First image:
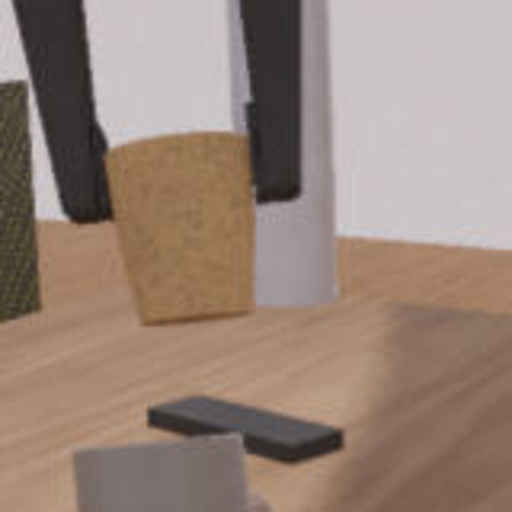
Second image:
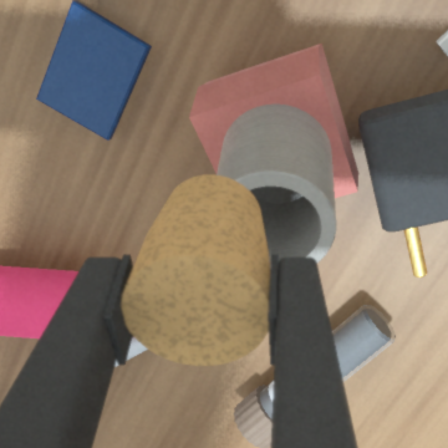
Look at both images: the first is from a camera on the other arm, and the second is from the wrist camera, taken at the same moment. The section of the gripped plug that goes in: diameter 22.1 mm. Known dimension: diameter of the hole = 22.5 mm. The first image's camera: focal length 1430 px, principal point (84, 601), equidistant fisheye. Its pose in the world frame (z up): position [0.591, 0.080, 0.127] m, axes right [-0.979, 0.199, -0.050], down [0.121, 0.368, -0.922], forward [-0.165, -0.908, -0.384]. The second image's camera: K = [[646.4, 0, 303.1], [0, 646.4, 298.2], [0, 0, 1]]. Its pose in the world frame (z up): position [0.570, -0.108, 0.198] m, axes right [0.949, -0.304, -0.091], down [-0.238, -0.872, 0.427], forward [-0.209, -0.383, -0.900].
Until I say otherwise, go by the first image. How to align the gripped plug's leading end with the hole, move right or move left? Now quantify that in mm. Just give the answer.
8.7 mm left
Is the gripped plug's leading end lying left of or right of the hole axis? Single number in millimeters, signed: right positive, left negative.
8.7
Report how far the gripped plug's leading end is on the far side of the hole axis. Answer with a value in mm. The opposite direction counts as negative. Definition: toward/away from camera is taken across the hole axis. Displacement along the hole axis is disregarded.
-16.7
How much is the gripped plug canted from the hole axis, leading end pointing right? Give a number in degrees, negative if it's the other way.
1
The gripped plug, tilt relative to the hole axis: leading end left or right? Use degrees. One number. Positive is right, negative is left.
1
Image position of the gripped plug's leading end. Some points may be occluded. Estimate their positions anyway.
(197, 318)
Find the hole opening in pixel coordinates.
(156, 441)
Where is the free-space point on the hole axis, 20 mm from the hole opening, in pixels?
(144, 325)
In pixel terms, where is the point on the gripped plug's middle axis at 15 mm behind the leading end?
(186, 226)
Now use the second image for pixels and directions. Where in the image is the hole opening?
(272, 228)
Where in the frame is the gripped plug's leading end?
(213, 216)
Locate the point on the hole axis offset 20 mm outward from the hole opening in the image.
(268, 284)
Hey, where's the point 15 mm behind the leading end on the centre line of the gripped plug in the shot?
(205, 264)
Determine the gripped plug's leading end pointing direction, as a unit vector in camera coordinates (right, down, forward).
[-0.01, -0.65, 0.76]
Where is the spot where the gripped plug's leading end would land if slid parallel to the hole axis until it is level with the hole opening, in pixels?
(223, 166)
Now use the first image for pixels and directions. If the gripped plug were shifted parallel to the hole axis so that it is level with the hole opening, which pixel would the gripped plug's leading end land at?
(209, 436)
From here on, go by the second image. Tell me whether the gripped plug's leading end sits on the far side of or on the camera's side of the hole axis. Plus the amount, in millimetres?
14.3 mm to the camera's side
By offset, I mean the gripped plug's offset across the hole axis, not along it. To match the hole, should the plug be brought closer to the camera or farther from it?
Farther
